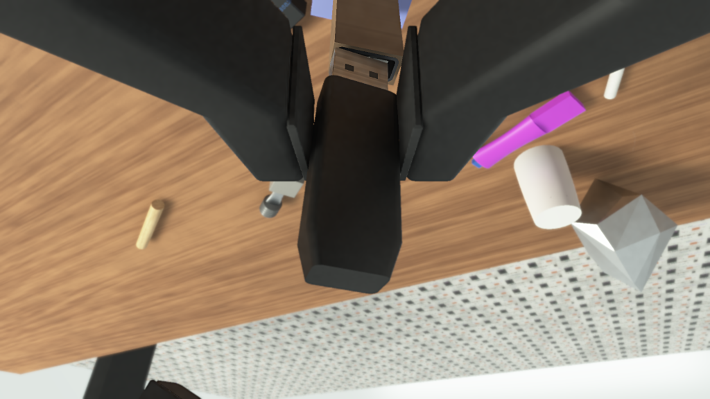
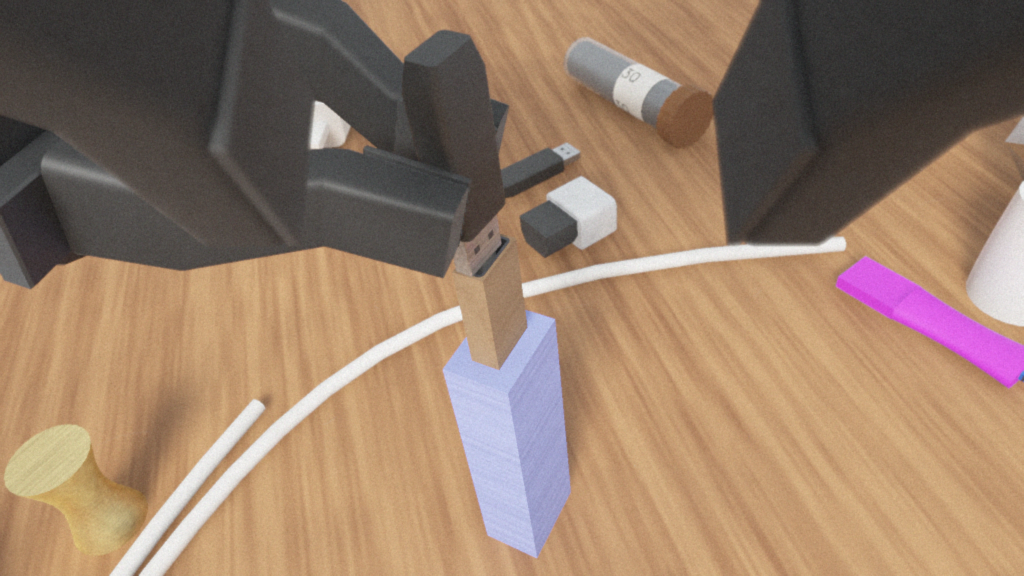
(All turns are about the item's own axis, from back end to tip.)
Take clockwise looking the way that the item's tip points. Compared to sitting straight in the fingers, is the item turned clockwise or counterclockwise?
clockwise
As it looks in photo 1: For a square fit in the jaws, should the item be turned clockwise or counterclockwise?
counterclockwise
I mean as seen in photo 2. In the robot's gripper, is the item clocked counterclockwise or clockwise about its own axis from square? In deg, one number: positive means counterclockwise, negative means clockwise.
-18
